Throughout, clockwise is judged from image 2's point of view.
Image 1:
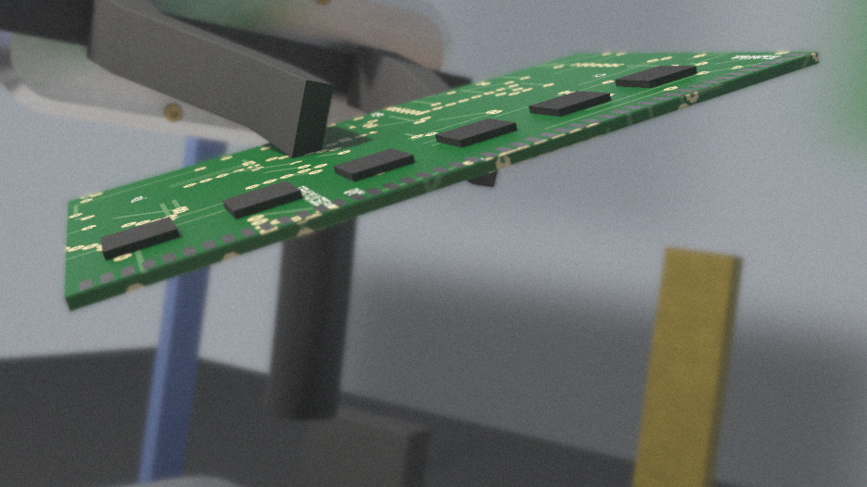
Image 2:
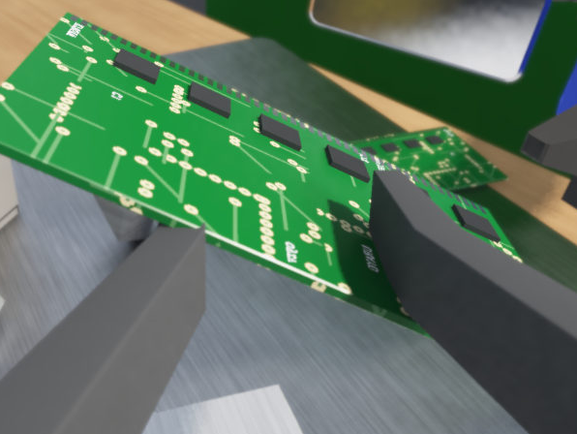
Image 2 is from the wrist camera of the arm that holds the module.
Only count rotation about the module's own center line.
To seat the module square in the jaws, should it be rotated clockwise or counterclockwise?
counterclockwise
